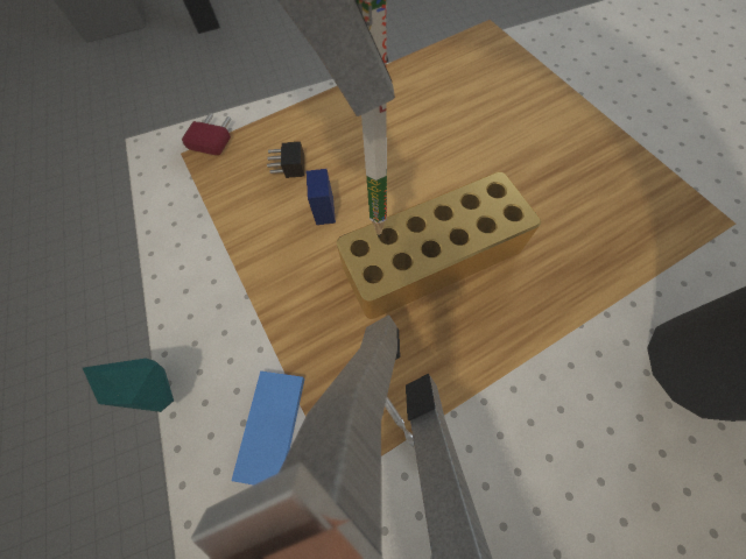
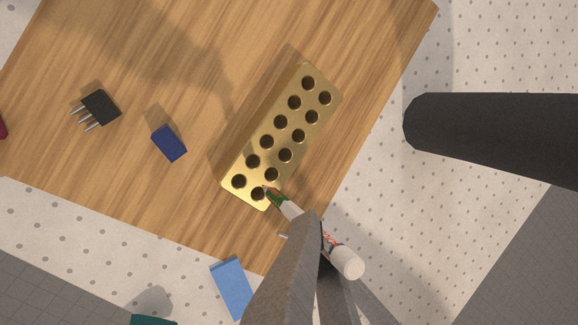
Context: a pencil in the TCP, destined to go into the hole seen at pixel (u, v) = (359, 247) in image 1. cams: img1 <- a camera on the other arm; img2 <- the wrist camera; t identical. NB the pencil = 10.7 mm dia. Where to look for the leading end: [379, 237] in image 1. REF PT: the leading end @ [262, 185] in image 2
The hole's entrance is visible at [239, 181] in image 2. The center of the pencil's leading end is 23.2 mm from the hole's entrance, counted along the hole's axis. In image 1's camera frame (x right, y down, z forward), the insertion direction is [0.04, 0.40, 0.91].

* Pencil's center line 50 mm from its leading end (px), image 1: [377, 184]
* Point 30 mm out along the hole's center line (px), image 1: [356, 223]
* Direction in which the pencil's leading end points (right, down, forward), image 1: [0.04, 0.40, 0.91]
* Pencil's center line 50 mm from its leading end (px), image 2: [281, 202]
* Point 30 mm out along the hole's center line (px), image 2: [246, 190]
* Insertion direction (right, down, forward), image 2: [-0.34, -0.18, 0.92]
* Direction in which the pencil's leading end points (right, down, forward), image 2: [-0.34, -0.18, 0.92]
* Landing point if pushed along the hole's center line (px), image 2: [255, 178]
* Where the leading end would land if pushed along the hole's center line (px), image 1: [379, 254]
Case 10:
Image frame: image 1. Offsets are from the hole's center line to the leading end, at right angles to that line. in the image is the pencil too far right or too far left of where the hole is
too far right
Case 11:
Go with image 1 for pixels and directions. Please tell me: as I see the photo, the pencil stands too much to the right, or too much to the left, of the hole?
Too much to the right
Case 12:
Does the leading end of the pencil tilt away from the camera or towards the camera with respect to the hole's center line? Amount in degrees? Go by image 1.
0°
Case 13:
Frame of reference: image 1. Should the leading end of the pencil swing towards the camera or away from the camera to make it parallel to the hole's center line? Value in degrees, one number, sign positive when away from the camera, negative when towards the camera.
0
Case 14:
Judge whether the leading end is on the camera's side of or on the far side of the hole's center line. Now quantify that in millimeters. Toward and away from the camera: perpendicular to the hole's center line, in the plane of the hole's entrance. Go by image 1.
Camera's side, 7.1 mm
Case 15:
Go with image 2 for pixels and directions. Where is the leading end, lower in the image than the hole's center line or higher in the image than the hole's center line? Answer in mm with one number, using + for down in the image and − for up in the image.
-1.2
